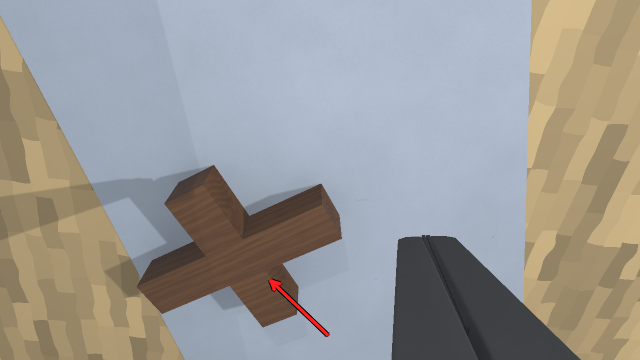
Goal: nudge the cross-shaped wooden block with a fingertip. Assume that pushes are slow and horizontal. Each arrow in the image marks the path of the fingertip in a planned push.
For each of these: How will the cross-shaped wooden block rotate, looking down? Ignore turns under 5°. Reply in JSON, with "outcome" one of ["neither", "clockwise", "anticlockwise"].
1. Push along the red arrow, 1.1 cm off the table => {"outcome": "neither"}
